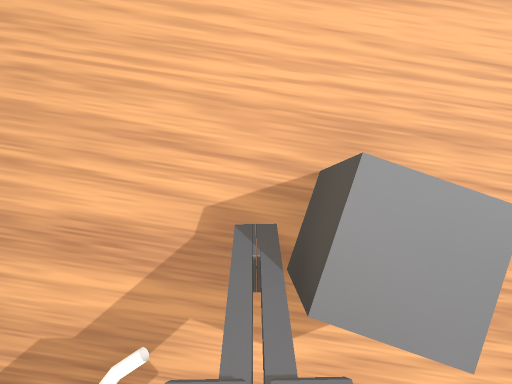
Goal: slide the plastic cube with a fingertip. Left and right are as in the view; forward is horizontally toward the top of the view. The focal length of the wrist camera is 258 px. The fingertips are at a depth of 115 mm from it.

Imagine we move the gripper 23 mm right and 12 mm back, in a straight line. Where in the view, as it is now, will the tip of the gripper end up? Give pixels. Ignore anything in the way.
[308, 268]

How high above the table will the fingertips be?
13 mm

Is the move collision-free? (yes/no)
no
